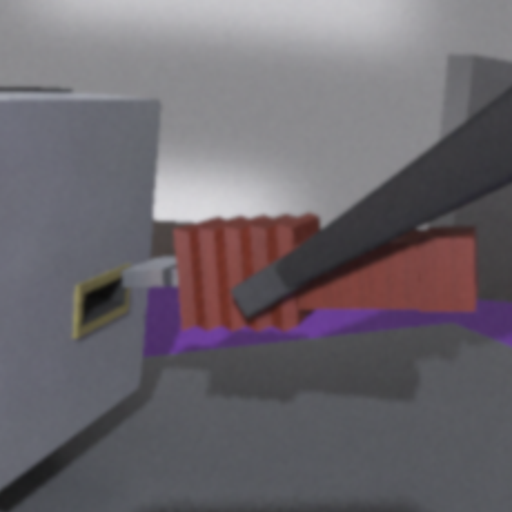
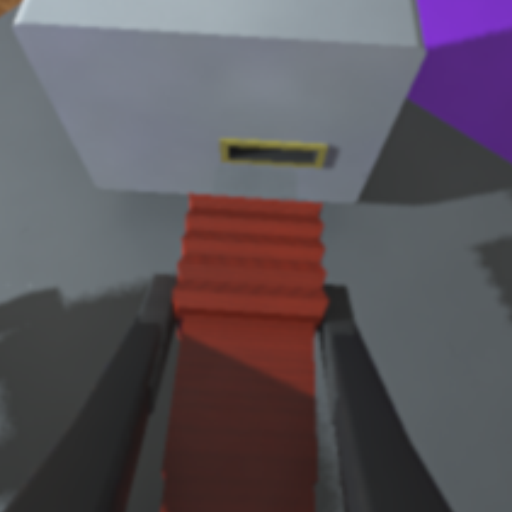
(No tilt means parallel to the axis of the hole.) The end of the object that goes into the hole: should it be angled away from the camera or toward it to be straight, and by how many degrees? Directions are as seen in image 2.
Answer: Toward the camera, 11°

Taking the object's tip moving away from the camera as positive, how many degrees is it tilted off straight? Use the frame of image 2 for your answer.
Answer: 11°

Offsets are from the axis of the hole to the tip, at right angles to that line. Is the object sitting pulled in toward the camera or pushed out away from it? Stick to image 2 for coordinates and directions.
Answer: Pulled in toward the camera, 12.0 mm.

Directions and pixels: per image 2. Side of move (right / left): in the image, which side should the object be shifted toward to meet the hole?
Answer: Right

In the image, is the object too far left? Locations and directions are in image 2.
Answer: Yes

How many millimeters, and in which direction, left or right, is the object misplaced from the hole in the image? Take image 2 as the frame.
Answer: 5.3 mm, left
